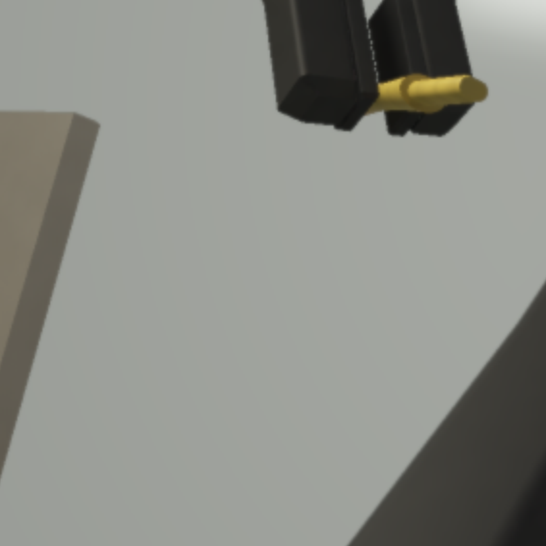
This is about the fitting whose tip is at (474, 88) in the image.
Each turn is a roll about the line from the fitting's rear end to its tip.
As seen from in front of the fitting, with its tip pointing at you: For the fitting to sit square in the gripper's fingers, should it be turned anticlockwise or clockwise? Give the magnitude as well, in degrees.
anticlockwise, 17.8 deg
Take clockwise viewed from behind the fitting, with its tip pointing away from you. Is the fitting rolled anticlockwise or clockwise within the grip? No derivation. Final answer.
anticlockwise
